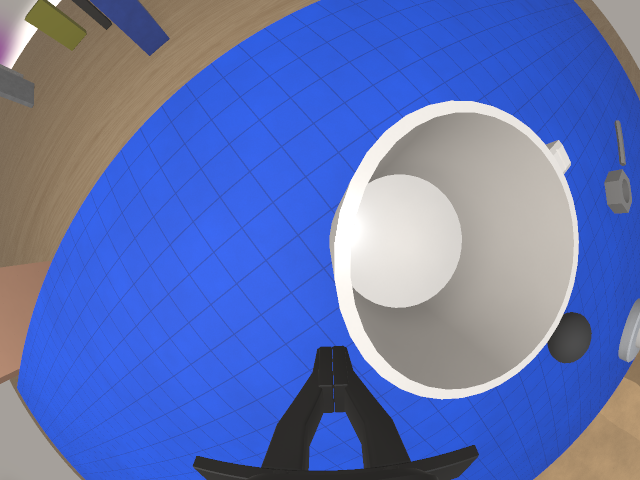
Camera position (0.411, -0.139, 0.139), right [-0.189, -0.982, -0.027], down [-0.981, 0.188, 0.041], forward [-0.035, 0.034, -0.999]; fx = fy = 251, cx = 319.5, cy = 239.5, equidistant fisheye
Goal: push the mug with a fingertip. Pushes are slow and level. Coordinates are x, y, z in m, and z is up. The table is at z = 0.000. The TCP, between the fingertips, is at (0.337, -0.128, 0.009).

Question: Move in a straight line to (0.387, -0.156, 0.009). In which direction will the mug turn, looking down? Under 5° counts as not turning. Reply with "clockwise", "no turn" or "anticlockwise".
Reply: clockwise

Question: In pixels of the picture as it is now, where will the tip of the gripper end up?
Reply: (366, 268)

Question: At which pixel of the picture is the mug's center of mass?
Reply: (435, 237)
